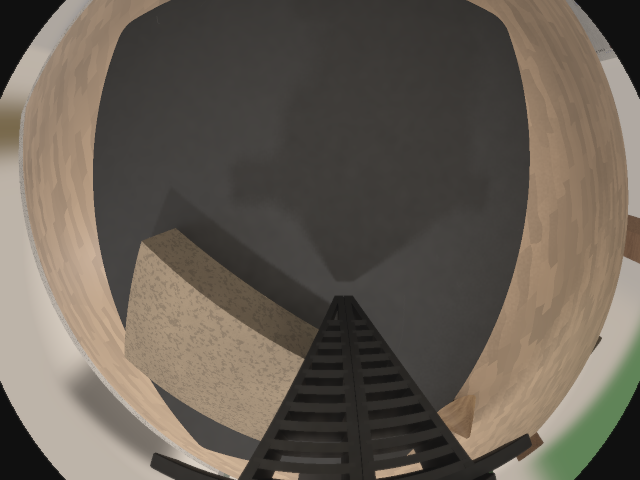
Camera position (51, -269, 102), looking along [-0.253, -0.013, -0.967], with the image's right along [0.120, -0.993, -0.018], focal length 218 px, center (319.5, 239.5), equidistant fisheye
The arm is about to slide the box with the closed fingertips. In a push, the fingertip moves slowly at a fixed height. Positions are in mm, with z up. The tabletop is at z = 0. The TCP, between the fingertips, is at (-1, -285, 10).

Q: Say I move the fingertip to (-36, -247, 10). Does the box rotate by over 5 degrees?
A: No.

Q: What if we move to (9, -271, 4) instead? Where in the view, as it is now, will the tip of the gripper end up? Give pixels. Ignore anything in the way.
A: (315, 272)
